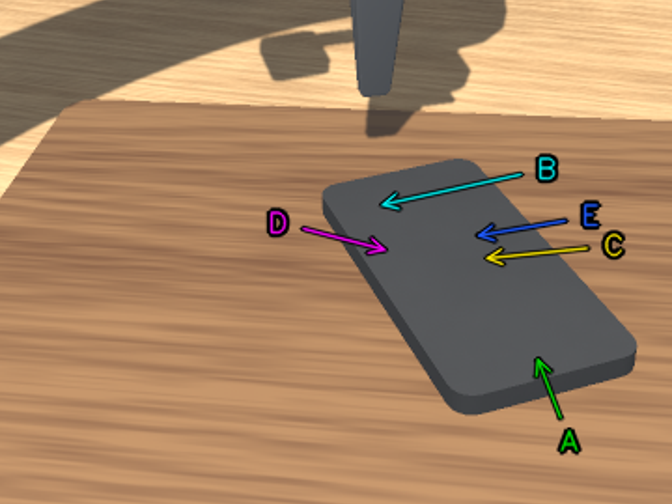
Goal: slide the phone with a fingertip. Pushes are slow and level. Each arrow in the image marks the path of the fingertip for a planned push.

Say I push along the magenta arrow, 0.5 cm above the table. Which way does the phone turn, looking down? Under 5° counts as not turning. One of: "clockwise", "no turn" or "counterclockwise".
clockwise
